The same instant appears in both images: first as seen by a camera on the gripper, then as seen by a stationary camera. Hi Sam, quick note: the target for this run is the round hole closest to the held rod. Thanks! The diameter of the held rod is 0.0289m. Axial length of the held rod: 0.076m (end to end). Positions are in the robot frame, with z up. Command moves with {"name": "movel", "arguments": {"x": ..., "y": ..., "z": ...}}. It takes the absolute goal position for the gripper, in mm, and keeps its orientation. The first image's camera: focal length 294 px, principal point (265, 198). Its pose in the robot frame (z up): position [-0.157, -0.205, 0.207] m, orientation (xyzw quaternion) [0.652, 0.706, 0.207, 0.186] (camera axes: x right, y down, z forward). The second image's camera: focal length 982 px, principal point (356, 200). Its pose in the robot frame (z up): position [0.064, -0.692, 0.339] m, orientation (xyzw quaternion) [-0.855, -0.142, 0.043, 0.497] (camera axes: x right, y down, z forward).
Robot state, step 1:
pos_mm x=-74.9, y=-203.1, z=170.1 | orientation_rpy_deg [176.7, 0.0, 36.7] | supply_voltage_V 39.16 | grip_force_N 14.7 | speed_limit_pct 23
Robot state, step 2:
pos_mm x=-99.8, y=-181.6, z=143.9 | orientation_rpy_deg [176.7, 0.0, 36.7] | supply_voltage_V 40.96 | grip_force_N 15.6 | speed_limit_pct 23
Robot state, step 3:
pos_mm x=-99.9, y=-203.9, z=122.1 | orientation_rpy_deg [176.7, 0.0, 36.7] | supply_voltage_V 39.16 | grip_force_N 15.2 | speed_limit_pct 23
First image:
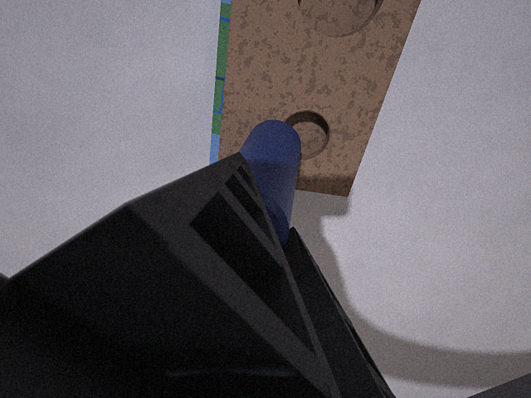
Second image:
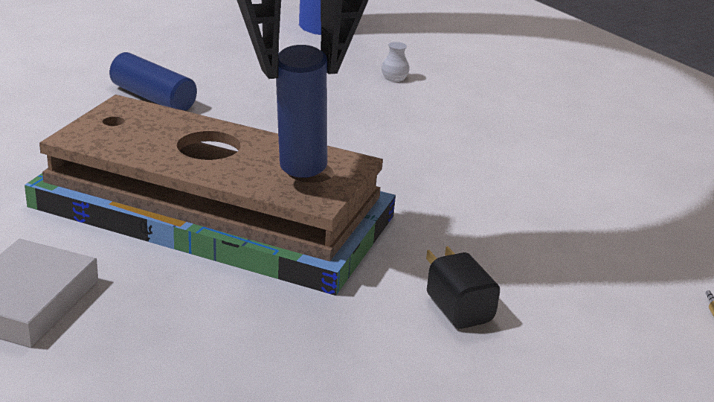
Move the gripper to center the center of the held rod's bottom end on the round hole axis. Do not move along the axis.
{"name": "movel", "arguments": {"x": -101.0, "y": -186.2, "z": 122.1}}
